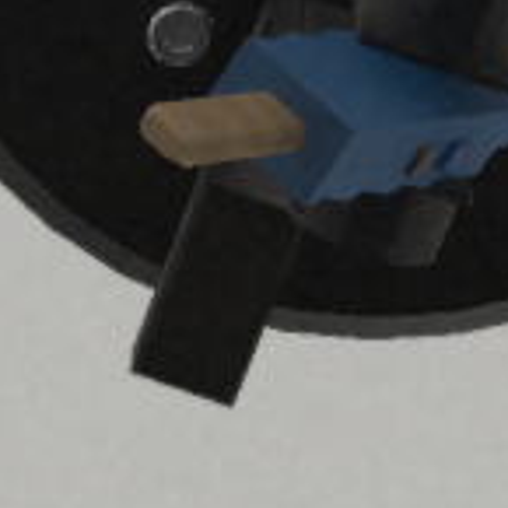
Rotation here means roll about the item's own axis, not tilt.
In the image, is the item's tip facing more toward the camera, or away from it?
Toward
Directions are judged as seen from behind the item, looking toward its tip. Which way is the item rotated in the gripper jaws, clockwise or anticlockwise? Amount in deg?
13° anticlockwise
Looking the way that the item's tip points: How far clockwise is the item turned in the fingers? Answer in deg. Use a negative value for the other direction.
-13
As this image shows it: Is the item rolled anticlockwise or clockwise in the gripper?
Clockwise
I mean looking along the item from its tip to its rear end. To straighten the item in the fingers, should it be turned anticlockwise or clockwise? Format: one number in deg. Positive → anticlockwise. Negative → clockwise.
13
